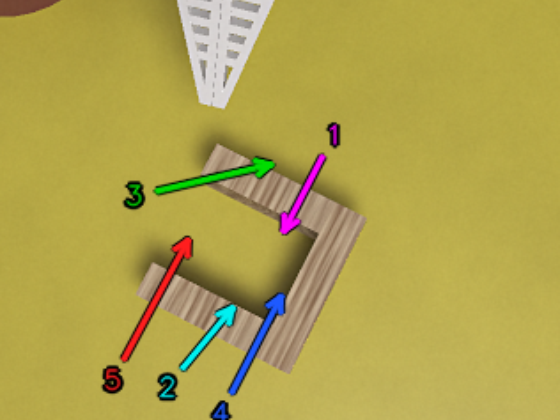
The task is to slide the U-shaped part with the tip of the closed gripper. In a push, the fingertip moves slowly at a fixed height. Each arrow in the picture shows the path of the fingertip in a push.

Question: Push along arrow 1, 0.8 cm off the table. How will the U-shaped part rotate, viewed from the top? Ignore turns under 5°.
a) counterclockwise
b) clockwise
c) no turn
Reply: c
